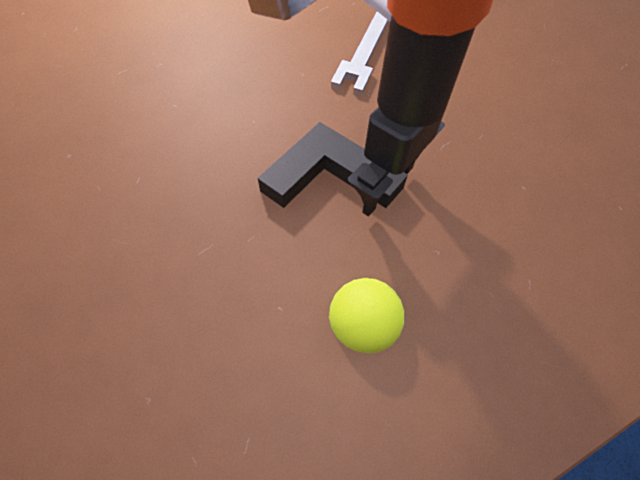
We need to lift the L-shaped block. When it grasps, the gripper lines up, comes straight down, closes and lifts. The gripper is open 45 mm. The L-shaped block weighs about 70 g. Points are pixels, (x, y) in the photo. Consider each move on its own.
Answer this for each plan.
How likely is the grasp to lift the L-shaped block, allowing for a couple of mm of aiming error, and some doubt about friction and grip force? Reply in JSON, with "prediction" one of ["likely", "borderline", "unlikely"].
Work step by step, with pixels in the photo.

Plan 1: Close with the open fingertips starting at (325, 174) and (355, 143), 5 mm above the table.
Way in: clear.
The fingers overlap it by 14 mm from their tips.
Width at the pads: 27 mm
Once gripped, the pads press on it head-on.
Weight: about 70 g
Center of mass: (330, 167), 14 mm horizontally from the middle of where it's gripped
The pads can hold that.
Answer: {"prediction": "likely"}

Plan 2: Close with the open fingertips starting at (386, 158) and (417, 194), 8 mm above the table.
Way in: clear.
The fingers overlap it by 11 mm from their tips.
They only catch its edge, so the first finger pushes it aside.
Answer: {"prediction": "unlikely"}

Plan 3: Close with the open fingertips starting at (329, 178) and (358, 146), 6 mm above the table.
Way in: clear.
The fingers overlap it by 13 mm from their tips.
Width at the pads: 27 mm
Once gripped, the pads press on it head-on.
Weight: about 70 g
Center of mass: (330, 167), 15 mm horizontally from the middle of where it's gripped
The pads can hold that.
Answer: {"prediction": "likely"}

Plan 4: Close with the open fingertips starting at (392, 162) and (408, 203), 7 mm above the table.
Way in: clear.
The fingers overlap it by 12 mm from their tips.
They meet a corner or a slope.
That's too steep for friction to hold.
Answer: {"prediction": "unlikely"}

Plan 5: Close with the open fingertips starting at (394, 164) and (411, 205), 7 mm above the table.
Way in: clear.
The fingers overlap it by 12 mm from their tips.
They meet a corner or a slope.
That's too steep for friction to hold.
Answer: {"prediction": "unlikely"}
